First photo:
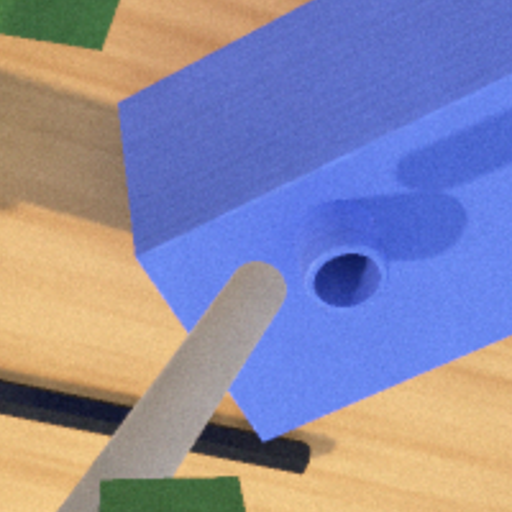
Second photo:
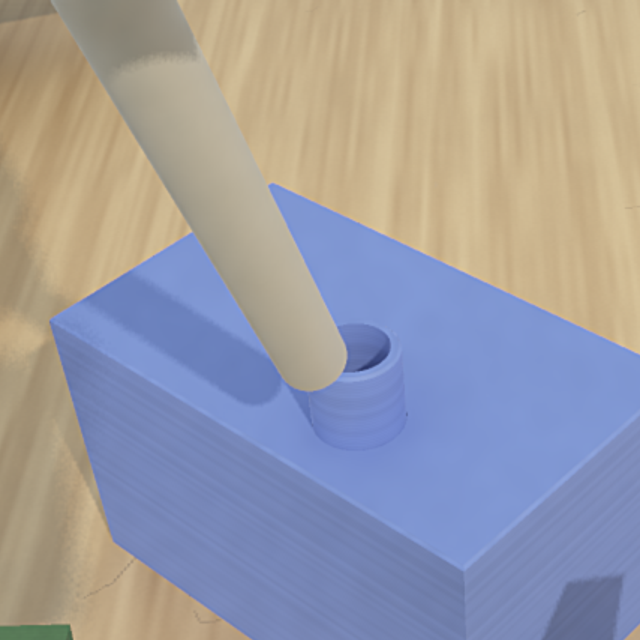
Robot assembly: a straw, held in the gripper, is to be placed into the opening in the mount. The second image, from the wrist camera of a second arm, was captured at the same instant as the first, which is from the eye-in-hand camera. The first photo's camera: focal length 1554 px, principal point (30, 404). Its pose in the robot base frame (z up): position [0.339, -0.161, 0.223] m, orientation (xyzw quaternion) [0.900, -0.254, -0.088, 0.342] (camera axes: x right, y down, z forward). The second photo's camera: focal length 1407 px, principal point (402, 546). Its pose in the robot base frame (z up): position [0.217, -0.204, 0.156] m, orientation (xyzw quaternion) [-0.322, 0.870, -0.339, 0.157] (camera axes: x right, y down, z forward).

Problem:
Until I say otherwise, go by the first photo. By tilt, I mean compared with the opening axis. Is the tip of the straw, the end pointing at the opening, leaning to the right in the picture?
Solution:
Yes

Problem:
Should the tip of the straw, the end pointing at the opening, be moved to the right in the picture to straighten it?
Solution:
No

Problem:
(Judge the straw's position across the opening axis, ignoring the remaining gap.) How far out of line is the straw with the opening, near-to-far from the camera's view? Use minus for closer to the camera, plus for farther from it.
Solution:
-11.2 mm

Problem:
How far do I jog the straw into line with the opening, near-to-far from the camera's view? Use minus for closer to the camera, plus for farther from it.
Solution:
+11.2 mm
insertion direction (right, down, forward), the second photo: [0.05, 0.69, 0.72]
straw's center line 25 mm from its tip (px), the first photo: (206, 364)
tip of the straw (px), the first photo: (258, 288)

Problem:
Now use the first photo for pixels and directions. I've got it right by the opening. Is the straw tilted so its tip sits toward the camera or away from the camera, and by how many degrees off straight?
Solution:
Tip away from the camera, 21°

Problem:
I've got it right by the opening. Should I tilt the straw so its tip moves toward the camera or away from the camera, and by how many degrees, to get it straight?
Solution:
Tip toward the camera, 21°
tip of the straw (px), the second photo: (312, 358)
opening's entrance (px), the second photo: (352, 347)
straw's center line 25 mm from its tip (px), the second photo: (244, 234)
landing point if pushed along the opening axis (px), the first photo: (247, 237)
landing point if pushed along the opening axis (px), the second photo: (322, 439)
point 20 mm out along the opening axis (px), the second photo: (337, 197)
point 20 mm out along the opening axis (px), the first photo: (373, 375)
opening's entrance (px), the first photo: (347, 280)
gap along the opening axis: 11.1 mm

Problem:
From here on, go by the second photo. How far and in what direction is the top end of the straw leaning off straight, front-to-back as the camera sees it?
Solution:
25° toward the camera

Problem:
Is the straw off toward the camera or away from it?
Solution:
toward

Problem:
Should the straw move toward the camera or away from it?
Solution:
away
